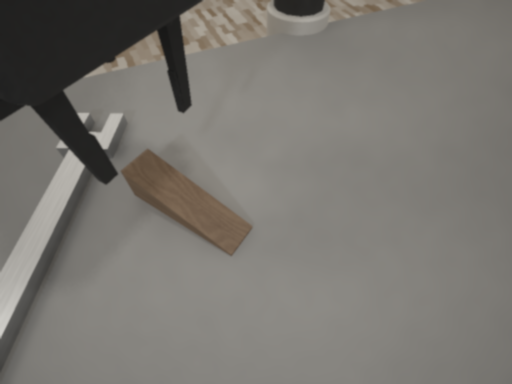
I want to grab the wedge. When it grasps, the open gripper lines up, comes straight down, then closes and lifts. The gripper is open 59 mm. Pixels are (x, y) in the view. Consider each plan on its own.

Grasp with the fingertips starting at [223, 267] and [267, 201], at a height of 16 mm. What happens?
The fingers miss it, and close on air.

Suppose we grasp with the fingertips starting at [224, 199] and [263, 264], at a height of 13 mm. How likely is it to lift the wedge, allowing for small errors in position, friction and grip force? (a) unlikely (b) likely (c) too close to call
a

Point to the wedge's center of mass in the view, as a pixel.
[175, 195]

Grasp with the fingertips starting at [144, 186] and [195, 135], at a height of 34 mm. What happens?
The fingers miss it, and close on air.

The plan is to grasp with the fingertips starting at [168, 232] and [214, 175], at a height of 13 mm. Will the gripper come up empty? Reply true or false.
false

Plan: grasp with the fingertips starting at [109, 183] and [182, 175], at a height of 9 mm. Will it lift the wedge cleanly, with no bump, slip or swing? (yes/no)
no

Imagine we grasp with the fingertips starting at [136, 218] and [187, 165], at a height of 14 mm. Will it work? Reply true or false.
true

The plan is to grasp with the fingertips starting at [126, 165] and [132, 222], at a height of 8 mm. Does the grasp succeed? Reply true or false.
false

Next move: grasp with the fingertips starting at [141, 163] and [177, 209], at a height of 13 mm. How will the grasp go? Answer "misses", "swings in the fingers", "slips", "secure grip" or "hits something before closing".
hits something before closing

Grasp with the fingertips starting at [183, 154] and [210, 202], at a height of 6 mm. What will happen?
A finger hits the wedge on the way in.
